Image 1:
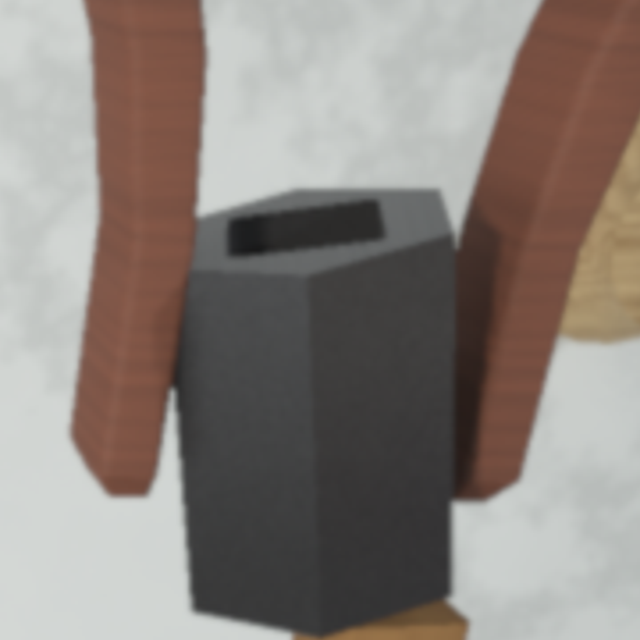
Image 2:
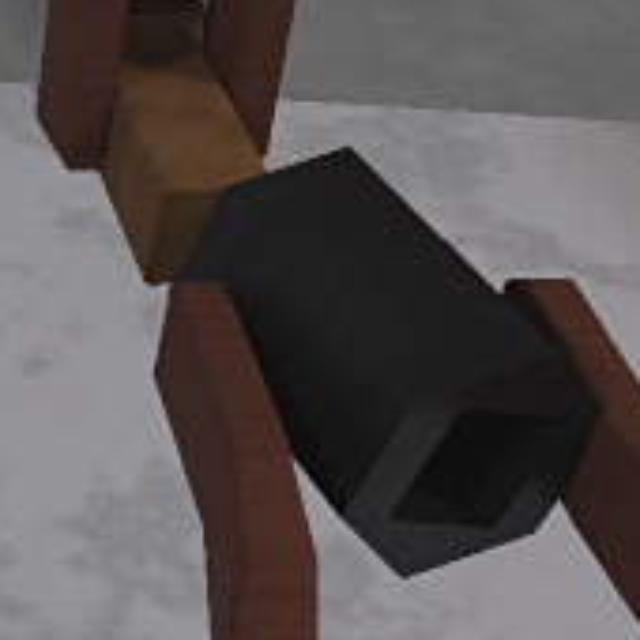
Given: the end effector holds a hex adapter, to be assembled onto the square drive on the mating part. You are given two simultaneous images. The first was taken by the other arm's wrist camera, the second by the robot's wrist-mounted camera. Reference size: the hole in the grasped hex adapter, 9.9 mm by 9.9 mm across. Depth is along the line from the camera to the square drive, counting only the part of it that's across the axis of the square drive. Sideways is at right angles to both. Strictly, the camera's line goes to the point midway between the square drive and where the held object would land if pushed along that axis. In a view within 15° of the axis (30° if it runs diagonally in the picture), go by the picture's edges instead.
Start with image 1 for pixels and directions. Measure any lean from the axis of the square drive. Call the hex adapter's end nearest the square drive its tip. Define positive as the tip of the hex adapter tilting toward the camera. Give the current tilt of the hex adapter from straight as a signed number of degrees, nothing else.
-6
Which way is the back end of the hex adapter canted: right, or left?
It's canted left.
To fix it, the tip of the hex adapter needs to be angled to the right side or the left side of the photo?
It needs to be angled to the left side.
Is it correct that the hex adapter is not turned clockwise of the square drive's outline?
No
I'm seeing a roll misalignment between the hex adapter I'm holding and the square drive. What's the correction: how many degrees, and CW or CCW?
19° CCW
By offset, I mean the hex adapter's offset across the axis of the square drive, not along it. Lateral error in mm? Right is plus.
-5 mm
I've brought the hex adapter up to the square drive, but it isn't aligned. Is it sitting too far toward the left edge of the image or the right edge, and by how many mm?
The left edge, 5 mm
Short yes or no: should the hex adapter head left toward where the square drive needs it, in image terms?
No
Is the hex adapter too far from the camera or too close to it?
Too close to the camera, by 2 mm.
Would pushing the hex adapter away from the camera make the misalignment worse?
No
